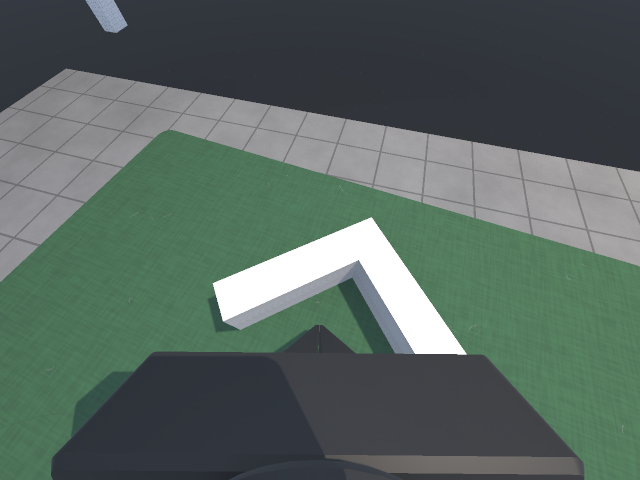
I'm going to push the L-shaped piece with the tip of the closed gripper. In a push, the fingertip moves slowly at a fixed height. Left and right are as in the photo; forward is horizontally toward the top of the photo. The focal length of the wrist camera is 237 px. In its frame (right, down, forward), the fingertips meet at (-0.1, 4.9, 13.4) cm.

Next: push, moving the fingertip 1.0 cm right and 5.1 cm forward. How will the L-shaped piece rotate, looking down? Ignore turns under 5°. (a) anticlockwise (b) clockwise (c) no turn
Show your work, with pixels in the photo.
The push goes from (319, 327) to (334, 246).
In the photo, it goes mostly up.
The center of mass is at (359, 305).
The push's line passes left of the center of mass.
Pushing up, left of the center of mass, turns it clockwise.
Answer: b
